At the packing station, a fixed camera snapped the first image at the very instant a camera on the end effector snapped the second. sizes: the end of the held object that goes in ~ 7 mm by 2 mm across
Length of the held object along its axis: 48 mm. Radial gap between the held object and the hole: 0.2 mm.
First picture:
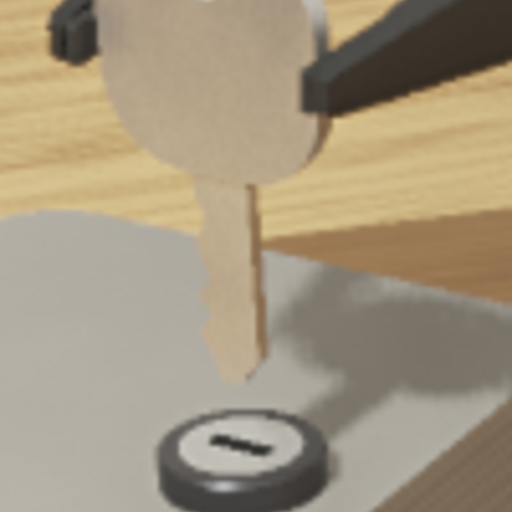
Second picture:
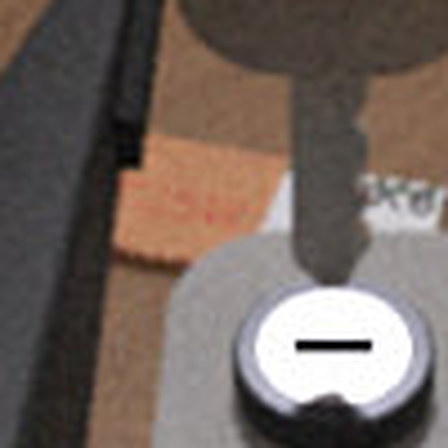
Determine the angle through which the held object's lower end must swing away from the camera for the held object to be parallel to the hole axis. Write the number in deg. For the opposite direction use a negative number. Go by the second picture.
0
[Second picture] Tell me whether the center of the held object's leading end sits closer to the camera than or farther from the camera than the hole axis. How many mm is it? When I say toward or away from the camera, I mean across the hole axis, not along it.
0.0 mm
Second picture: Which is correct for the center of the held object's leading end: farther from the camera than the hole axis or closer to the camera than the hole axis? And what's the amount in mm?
0.0 mm
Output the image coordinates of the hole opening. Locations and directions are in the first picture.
[241, 445]
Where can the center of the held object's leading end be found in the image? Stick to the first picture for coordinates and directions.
[236, 379]
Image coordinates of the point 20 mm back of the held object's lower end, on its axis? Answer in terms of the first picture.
[224, 198]
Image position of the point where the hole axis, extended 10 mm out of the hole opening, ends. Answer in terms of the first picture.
[234, 357]
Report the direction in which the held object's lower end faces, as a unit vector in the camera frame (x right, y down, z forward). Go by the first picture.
[0.01, 0.80, 0.60]
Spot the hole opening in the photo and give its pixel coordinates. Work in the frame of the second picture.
[333, 346]
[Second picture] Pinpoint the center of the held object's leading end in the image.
[333, 280]
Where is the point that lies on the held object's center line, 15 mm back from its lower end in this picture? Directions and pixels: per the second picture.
[332, 141]
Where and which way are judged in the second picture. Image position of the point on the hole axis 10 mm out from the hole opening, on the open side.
[333, 258]
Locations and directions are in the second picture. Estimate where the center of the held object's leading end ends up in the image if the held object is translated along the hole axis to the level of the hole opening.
[333, 346]
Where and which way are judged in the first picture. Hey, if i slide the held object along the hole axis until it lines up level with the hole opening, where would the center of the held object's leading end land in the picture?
[241, 445]
